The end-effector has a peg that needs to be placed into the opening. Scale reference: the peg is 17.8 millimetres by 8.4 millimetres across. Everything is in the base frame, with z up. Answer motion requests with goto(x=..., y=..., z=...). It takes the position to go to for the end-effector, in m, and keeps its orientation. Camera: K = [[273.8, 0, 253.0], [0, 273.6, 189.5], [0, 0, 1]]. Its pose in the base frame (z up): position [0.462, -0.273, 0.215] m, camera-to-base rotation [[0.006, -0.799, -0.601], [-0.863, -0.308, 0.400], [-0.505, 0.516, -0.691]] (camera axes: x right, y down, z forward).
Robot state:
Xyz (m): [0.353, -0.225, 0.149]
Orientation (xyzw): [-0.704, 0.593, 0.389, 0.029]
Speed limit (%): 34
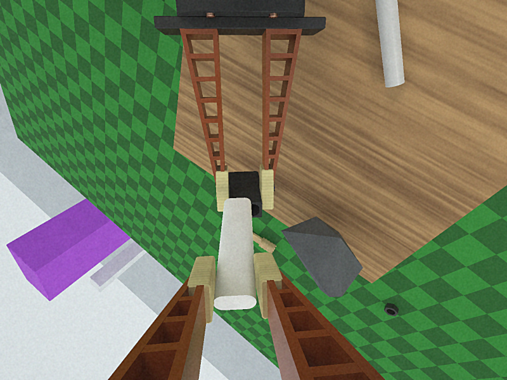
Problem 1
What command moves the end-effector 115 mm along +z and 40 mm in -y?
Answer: goto(x=0.353, y=-0.265, z=0.264)
